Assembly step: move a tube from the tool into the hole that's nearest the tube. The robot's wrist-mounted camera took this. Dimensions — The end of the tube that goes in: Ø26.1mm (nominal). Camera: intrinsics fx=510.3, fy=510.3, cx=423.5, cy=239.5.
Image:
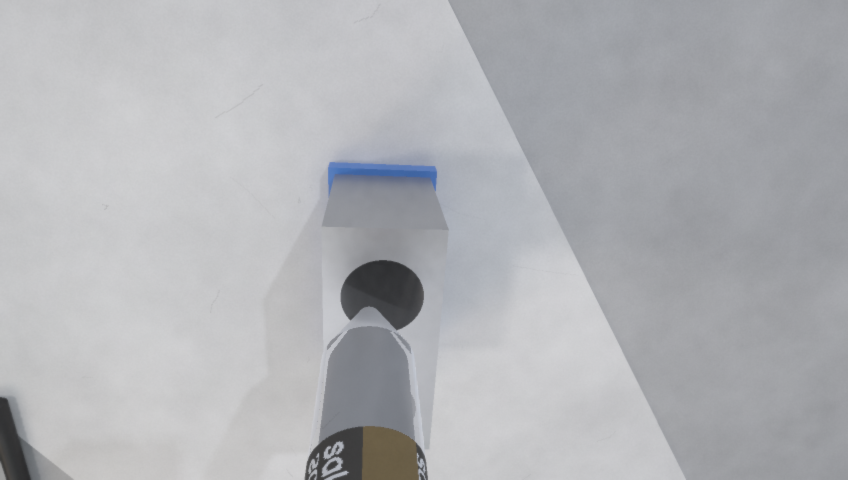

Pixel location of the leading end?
(369, 315)
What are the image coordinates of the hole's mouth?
(382, 297)
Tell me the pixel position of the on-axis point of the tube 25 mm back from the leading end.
(368, 368)
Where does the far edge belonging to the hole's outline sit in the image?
(382, 332)
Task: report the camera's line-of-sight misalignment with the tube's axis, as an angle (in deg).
35
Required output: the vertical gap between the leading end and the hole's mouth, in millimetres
4
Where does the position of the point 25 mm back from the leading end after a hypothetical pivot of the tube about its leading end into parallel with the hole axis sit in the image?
(368, 363)
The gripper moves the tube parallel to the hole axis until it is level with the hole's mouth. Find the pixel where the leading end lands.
(369, 308)
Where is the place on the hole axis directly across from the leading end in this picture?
(382, 304)
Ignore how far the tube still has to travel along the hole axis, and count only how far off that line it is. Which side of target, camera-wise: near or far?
Far.
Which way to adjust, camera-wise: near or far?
Near.
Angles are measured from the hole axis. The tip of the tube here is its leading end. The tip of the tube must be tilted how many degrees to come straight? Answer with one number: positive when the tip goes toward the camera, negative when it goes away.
-4°
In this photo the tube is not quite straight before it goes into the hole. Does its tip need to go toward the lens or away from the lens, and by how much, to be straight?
Away from the lens, 4°
